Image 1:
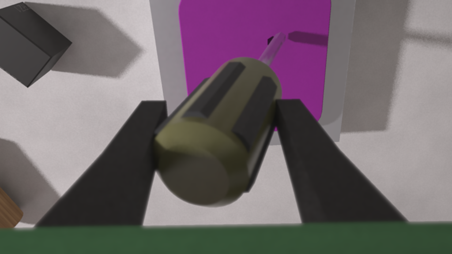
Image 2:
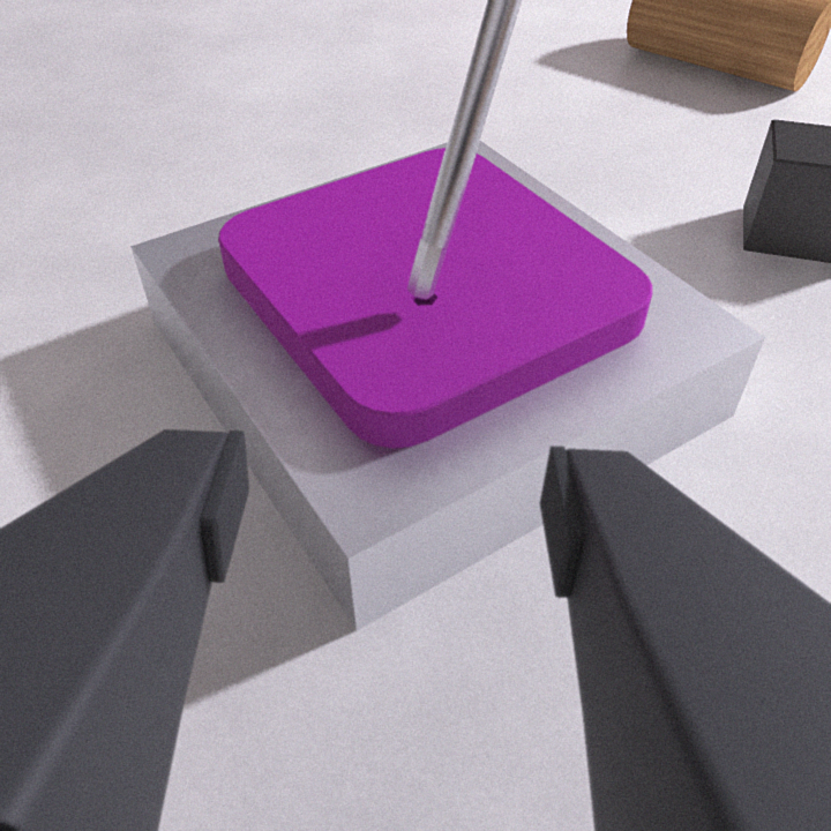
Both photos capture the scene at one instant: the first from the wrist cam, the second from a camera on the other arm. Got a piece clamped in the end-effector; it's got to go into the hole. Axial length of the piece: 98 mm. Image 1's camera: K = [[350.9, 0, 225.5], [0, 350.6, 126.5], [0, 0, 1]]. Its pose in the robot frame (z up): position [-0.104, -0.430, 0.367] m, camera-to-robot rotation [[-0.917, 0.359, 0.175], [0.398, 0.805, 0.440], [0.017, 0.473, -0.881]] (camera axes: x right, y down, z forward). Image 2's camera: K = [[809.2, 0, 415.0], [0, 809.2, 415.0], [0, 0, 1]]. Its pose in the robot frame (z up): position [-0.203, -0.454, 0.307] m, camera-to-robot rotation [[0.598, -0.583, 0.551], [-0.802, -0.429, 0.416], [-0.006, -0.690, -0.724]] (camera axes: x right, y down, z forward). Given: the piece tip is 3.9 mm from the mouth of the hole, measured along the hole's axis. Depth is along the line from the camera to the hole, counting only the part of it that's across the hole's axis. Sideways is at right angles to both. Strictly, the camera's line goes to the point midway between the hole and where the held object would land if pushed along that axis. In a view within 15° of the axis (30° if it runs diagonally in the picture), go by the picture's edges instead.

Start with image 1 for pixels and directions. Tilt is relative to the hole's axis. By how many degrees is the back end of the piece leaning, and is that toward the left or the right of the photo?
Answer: 16°, toward the left.

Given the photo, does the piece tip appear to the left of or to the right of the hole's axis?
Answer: right

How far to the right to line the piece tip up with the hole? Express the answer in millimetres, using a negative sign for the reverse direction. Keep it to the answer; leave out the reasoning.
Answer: -4

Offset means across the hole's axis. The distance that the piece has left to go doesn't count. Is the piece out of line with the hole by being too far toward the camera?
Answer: Yes

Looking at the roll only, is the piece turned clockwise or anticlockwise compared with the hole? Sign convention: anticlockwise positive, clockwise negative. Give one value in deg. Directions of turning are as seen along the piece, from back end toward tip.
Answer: -3
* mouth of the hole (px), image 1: [272, 41]
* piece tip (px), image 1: [280, 37]
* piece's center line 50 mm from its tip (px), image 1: [252, 82]
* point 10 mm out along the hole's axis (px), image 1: [276, 48]
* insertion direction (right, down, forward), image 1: [-0.02, -0.47, 0.88]
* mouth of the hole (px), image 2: [424, 297]
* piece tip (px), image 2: [419, 293]
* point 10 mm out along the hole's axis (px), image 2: [424, 251]
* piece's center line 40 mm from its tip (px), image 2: [489, 54]
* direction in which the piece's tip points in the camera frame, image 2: [-0.25, 0.79, 0.56]
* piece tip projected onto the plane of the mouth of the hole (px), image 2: [419, 311]
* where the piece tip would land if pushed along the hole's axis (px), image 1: [279, 34]

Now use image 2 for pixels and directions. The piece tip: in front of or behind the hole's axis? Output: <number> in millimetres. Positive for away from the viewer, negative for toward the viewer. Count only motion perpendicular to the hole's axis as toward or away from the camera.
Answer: -4
